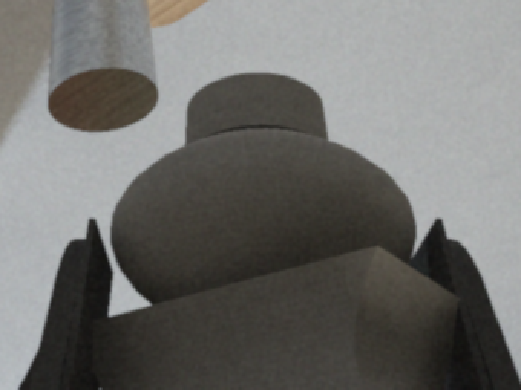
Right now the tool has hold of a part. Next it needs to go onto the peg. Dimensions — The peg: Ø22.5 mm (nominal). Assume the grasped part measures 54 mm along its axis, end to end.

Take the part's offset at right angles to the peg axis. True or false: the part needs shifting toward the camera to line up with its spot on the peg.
True
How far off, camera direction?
1.4 mm too far from the camera.
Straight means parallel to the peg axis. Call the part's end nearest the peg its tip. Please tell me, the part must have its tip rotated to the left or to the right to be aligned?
To the left.
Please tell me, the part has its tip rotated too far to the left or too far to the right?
Too far to the right.
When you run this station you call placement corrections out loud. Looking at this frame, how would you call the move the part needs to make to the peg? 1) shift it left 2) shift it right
1
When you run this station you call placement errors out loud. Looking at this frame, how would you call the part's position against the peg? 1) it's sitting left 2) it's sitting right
2
